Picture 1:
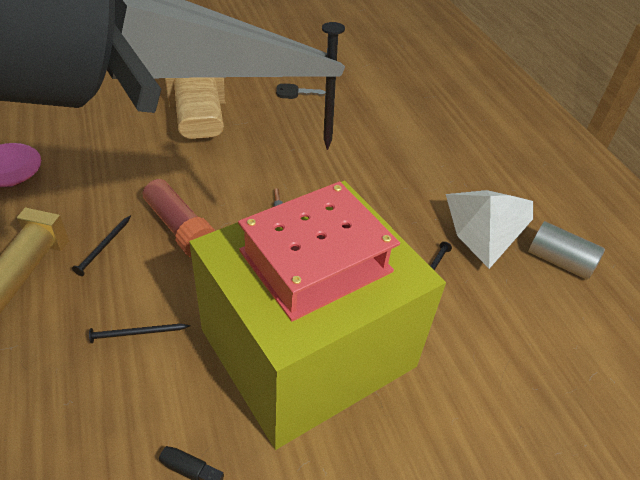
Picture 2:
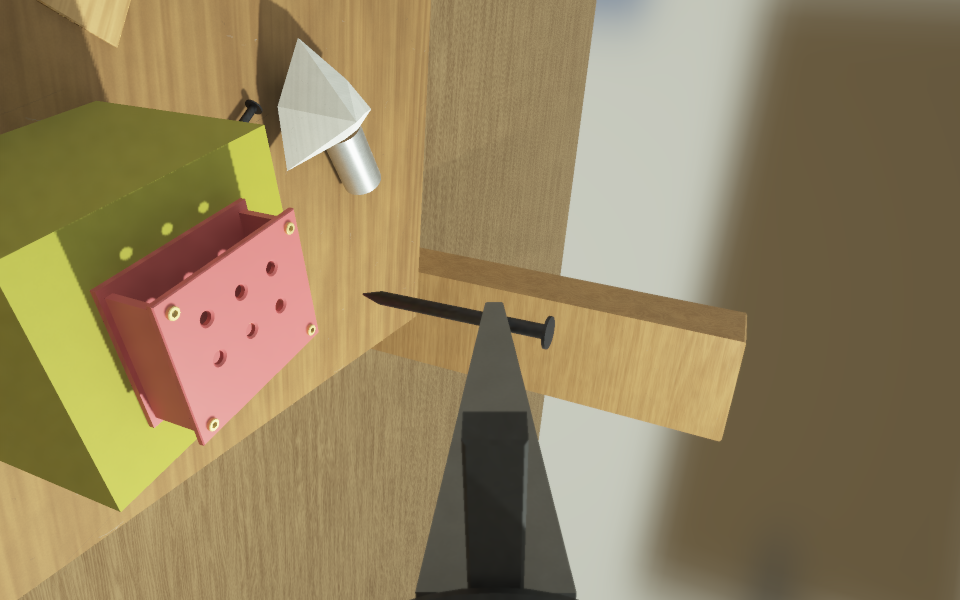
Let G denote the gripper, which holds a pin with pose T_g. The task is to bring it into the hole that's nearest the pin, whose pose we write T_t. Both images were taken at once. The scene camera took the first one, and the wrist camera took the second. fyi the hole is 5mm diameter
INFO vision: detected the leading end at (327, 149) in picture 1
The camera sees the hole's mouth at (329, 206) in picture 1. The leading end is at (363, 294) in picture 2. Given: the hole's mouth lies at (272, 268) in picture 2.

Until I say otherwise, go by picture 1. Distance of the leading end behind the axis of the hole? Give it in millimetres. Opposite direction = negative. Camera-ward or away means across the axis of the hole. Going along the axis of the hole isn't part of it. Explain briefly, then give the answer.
Picture 1: leading end at (327, 149), hole at (329, 206)
Picture 2: leading end at (363, 294), hole at (272, 268)
Let g be the gap along the axis, d the offset away from picture 1's camera, and s the offset to the right in picture 1
s ≈ -4.1 mm
In picture 1 it looks 29.1 mm out along the axis: 0.73 g + 0.68 d + 0.01 s = 29.1
In picture 2 it looks 1.6 mm across the axis (down is positive): -1.0 d - 0.02 s = 1.6
Solving: g = 41.3 mm, d = -1.5 mm
=> -1.5
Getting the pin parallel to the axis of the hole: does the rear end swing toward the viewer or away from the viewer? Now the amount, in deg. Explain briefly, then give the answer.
If it were straight, the pin would be seen about 53° from end-on
It's seen about 54° from end-on
Its rear end leans 54 - 53 = 1° away from the viewer, so its leading end points toward the viewer
=> 1 degree toward
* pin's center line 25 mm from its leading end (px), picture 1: (329, 108)
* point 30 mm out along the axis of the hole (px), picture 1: (333, 165)
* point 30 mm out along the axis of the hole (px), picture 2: (342, 284)
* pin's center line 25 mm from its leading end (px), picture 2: (428, 307)
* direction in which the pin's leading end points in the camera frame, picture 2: [-0.92, -0.18, 0.36]
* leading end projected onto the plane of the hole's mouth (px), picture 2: (263, 270)
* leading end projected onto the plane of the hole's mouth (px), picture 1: (322, 207)
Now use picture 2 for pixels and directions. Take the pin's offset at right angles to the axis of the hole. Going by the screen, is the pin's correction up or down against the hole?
The correction is up on the screen.
